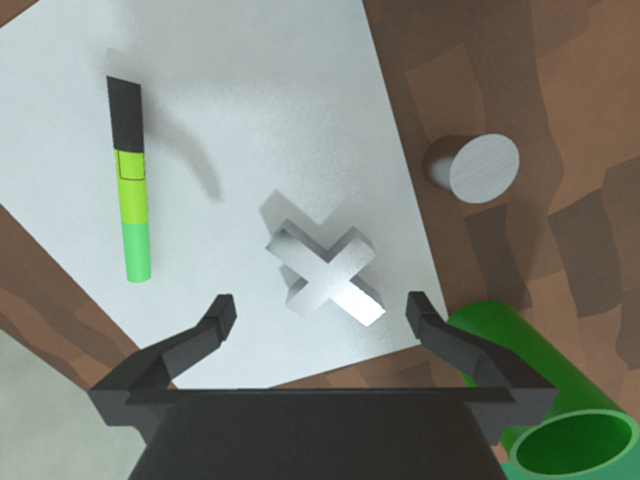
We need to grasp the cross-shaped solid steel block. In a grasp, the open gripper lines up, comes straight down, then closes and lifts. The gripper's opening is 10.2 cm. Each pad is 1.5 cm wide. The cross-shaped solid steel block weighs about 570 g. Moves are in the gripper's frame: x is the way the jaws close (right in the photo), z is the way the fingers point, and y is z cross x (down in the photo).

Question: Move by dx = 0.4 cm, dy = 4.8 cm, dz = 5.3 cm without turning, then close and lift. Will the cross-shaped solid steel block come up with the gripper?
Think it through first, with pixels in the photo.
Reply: Open fingertips: [269, 311] and [385, 309]
Their height above the table: 0.5 cm
Way in: clear.
The fingers overlap it by 1.7 cm from their tips.
They meet a corner or a slope.
That's too steep for friction to hold.
Answer: No.
